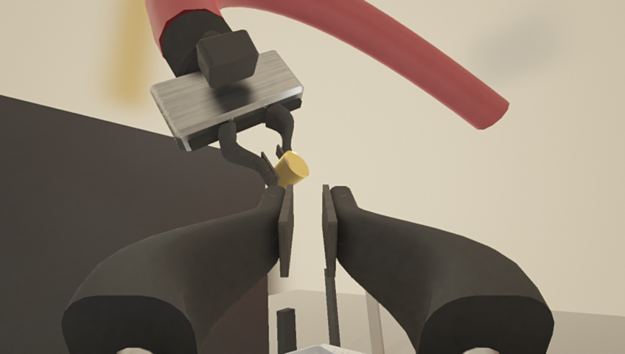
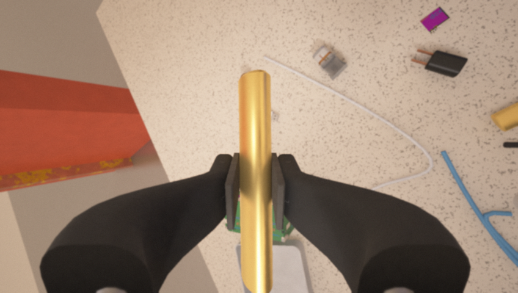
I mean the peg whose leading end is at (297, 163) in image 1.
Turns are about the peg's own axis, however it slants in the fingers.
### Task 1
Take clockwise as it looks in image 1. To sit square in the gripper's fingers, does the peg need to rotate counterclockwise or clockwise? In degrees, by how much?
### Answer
Clockwise, 14°
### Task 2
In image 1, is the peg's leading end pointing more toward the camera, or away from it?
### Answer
Toward
